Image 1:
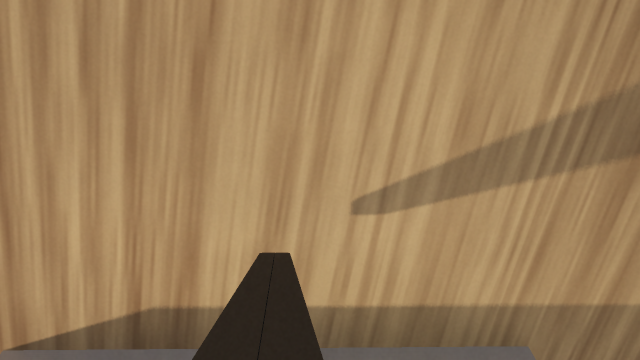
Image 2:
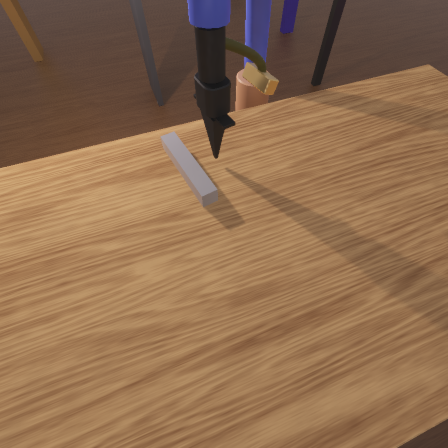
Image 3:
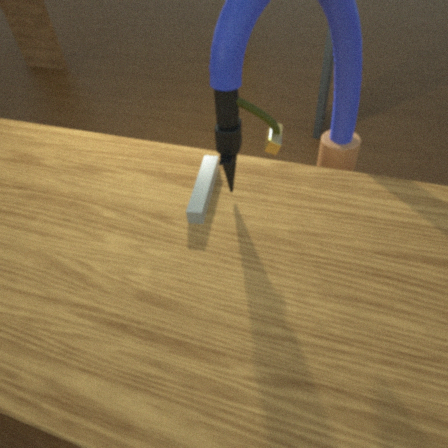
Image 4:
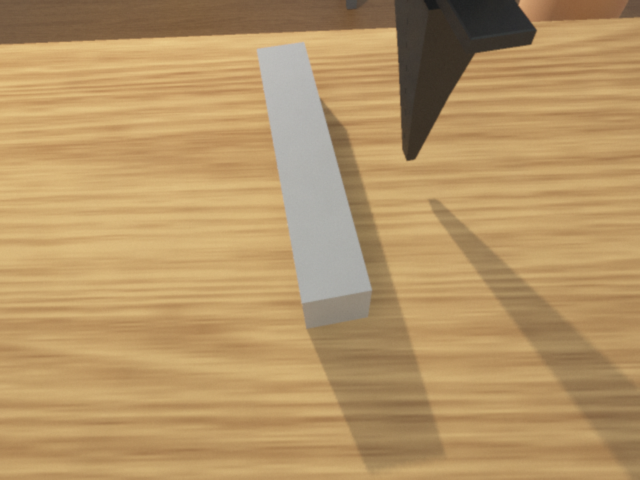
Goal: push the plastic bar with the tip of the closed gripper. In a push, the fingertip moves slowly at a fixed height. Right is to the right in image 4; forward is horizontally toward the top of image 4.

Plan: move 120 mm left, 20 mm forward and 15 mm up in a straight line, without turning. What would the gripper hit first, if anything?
The plastic bar
